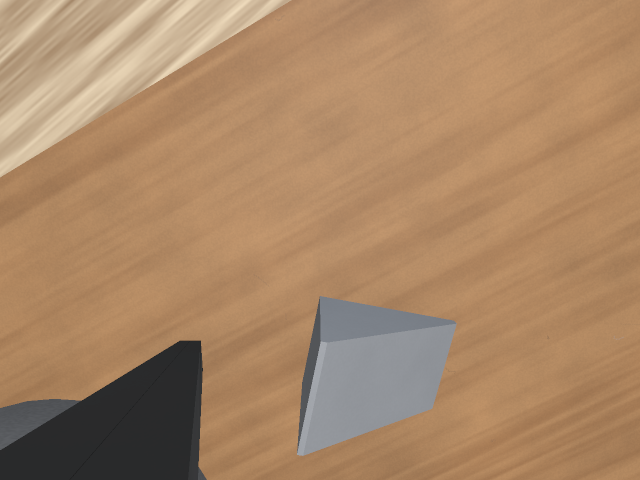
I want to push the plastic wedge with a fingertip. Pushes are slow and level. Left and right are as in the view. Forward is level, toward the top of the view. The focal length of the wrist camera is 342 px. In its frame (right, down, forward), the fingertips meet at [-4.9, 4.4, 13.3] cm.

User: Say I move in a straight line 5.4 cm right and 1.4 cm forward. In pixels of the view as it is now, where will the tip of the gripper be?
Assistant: [332, 318]

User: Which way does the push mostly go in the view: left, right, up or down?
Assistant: right

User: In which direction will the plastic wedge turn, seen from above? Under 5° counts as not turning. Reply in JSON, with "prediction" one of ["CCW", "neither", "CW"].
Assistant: {"prediction": "CW"}

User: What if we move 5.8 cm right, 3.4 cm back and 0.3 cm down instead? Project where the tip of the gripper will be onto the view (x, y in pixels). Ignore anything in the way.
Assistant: [341, 425]

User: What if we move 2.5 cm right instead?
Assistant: [258, 353]
